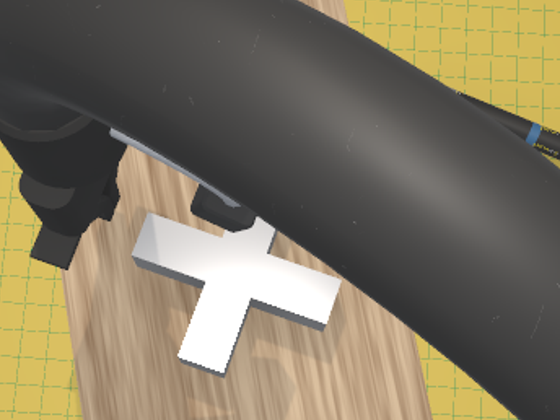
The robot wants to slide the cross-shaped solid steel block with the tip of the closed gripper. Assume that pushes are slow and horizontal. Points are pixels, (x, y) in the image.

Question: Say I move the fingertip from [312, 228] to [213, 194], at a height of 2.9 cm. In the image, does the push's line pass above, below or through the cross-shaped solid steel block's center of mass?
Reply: Above it

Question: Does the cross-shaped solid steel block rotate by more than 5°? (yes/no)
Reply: yes
